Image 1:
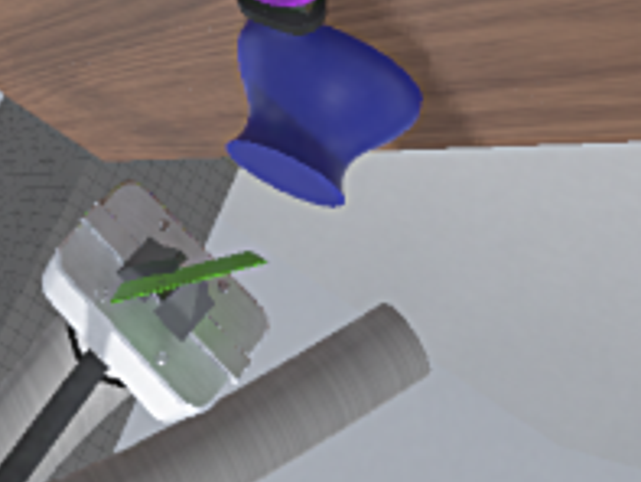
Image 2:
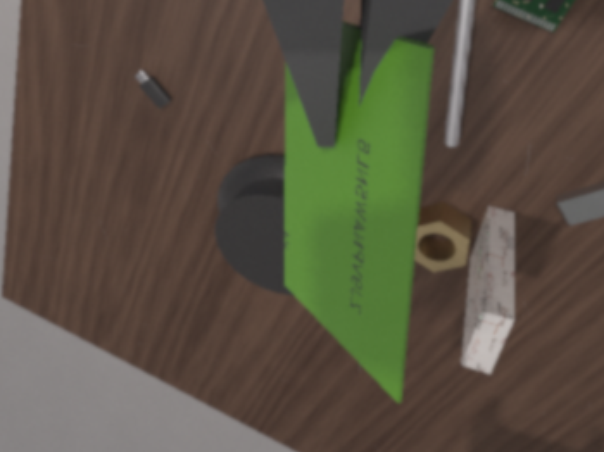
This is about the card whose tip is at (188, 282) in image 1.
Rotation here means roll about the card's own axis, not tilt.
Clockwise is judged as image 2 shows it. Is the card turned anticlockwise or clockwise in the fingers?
Anticlockwise
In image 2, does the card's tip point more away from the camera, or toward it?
Away
